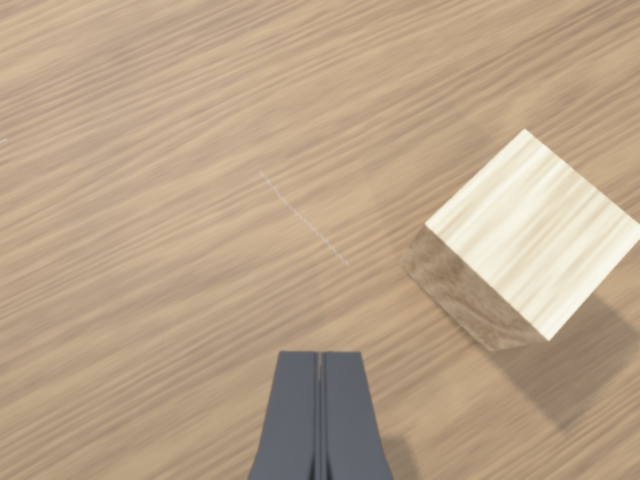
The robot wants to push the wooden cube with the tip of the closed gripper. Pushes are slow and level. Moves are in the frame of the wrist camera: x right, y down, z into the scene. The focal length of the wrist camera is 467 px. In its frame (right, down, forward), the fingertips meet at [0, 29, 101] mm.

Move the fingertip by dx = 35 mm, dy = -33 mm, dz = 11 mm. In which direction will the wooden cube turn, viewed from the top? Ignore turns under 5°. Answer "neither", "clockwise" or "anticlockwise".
clockwise
